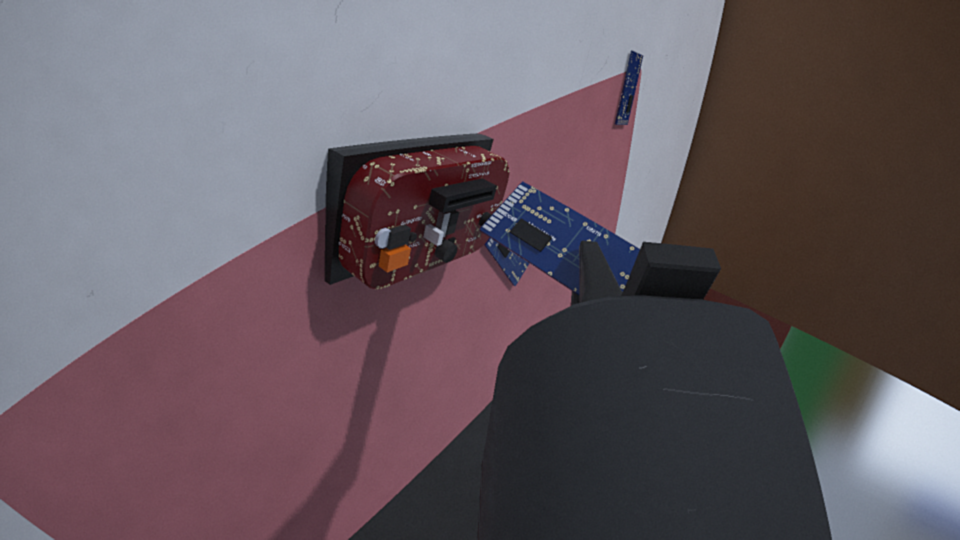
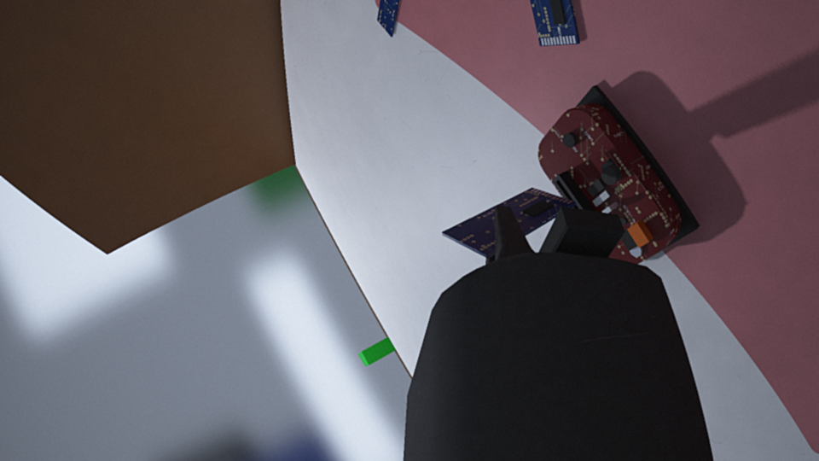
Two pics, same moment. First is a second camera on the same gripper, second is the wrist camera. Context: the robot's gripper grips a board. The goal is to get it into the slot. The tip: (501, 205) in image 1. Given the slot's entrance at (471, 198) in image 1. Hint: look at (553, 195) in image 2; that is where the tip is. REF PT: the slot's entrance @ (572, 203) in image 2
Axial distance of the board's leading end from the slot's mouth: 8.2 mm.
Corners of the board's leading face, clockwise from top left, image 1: (522, 180), (522, 183), (480, 231), (479, 229)
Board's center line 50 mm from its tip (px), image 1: (621, 278)
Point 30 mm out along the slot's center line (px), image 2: (530, 227)
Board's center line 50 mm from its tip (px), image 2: (473, 239)
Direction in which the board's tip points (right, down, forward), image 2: [0.80, -0.37, 0.46]
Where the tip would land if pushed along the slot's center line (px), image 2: (564, 189)
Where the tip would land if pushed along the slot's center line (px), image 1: (483, 196)

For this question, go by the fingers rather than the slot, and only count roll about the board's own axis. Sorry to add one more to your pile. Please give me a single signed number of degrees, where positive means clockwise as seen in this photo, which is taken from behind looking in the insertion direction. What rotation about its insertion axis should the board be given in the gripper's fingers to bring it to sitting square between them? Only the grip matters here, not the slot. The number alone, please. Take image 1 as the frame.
23

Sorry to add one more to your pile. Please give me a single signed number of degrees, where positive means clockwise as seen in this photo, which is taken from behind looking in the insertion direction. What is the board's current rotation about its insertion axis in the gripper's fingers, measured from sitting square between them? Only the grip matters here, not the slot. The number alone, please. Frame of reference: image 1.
-23

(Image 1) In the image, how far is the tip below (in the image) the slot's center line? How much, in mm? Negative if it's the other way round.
-2.7

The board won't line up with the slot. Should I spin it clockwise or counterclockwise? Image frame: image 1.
Spin it 42° clockwise.

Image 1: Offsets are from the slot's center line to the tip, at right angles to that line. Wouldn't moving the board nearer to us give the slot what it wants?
Yes

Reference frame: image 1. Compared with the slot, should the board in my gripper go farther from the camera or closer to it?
It should go closer to the camera.

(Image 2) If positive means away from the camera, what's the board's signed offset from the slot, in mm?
+0.8 mm

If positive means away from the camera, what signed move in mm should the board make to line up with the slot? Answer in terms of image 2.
-0.8 mm
